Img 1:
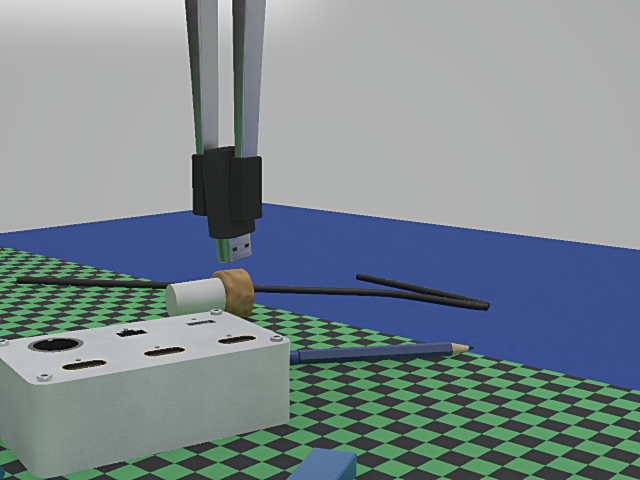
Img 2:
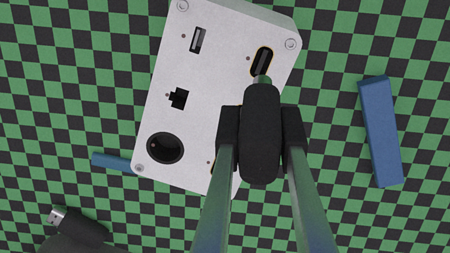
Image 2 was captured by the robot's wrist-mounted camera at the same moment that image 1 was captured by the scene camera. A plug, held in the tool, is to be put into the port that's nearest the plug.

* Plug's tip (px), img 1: [234, 257]
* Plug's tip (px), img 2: [261, 92]
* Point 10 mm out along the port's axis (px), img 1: [236, 315]
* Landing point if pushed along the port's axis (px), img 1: [235, 340]
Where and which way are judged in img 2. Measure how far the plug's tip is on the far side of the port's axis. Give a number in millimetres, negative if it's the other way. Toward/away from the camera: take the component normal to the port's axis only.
+1
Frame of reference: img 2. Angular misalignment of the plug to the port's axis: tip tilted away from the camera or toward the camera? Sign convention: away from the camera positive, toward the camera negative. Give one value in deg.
-5
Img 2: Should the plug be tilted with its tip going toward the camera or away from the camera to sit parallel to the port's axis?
Away
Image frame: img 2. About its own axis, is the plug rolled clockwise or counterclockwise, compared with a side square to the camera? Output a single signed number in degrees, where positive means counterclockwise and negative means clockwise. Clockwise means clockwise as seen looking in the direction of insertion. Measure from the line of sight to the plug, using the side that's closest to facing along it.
0
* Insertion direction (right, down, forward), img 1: [-0.01, 0.99, 0.16]
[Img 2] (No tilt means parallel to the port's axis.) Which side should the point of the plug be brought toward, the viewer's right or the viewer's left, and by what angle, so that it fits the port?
The viewer's left, 2°
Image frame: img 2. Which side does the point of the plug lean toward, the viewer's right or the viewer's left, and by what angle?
The viewer's right, 2°
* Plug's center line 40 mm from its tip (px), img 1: [225, 157]
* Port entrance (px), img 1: [237, 339]
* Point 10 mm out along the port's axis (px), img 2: [261, 70]
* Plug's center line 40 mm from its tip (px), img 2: [258, 156]
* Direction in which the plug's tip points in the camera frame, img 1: [0.07, 0.97, 0.22]
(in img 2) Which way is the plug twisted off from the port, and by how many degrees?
Counterclockwise, 19°
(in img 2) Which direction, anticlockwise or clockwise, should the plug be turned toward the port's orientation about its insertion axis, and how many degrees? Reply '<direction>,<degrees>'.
clockwise,19
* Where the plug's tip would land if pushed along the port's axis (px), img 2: [260, 64]
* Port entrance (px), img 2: [261, 62]
